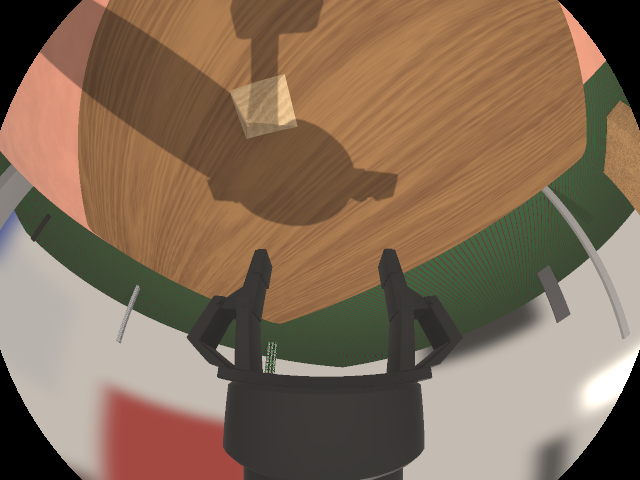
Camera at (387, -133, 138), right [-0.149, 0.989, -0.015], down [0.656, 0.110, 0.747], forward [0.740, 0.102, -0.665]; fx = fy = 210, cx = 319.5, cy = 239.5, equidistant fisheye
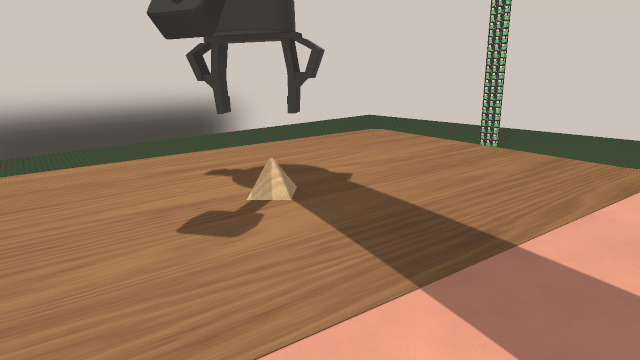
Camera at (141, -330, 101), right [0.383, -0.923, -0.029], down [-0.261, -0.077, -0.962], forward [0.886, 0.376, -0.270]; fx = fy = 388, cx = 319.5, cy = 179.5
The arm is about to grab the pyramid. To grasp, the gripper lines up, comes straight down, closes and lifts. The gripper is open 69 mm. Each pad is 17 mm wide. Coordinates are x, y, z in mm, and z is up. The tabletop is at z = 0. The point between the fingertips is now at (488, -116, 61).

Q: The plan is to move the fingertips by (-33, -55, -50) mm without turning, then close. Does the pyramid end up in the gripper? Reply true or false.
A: false

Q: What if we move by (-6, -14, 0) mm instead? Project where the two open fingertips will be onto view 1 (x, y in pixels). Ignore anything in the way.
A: (246, 249) and (361, 249)

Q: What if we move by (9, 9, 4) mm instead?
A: (283, 272) and (389, 271)

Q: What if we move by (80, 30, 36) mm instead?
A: (304, 347) and (382, 345)

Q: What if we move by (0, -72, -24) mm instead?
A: (185, 221) and (269, 218)

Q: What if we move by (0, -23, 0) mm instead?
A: (234, 254) and (344, 254)

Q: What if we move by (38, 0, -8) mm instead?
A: (273, 278) and (361, 278)

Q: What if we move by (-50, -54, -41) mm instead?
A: (202, 151) and (307, 139)
